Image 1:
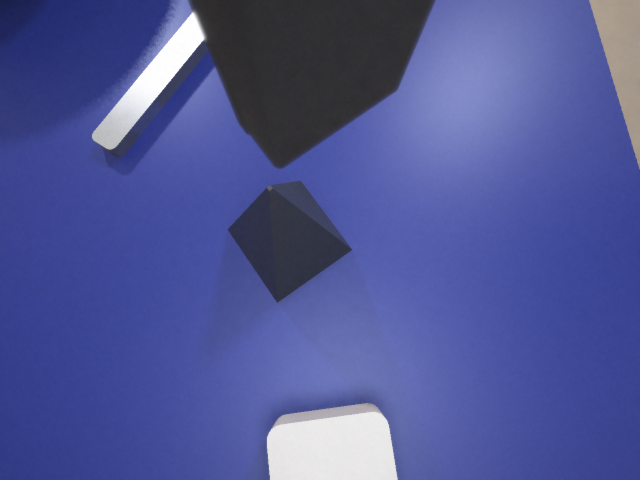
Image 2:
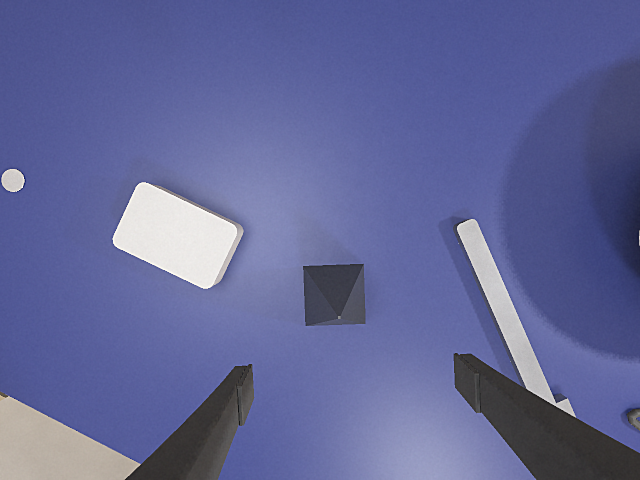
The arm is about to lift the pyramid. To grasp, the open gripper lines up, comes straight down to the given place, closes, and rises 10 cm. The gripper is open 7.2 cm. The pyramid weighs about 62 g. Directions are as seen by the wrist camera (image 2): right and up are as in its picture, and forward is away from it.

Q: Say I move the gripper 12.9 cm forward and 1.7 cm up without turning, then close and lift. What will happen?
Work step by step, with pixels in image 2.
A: Open fingertips: (285, 288) and (390, 283)
Their height above the table: 5.6 cm
Way in: clear.
Between the pads: nothing. They close 0.2 cm to the side of it.
Answer: The fingers miss it, and close on air.
